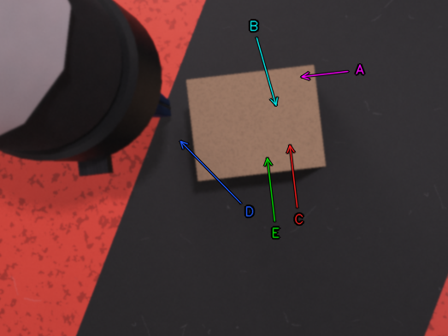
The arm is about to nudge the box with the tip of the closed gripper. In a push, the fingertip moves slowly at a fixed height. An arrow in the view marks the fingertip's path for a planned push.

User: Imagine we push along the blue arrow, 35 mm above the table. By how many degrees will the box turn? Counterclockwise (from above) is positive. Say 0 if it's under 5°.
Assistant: -32
